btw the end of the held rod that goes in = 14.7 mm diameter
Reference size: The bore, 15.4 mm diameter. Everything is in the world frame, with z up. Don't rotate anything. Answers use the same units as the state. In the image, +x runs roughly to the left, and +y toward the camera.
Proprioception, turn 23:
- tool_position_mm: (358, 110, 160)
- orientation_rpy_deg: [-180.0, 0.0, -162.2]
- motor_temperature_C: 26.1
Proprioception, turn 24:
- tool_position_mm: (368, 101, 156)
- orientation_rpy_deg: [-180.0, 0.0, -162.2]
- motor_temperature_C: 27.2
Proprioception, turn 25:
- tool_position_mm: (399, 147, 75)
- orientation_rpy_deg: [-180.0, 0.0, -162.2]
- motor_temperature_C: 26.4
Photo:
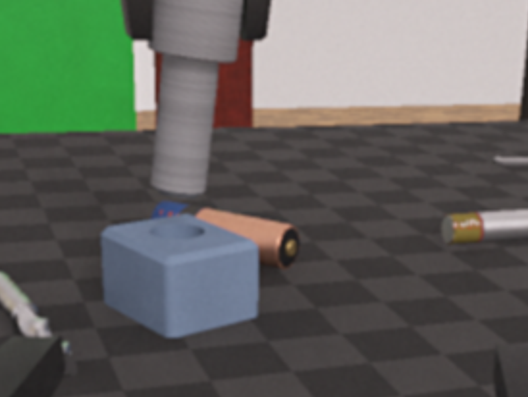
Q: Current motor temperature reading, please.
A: 26.4 C
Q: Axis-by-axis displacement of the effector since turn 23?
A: (41, 37, -85)
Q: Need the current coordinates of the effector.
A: (399, 147, 75)
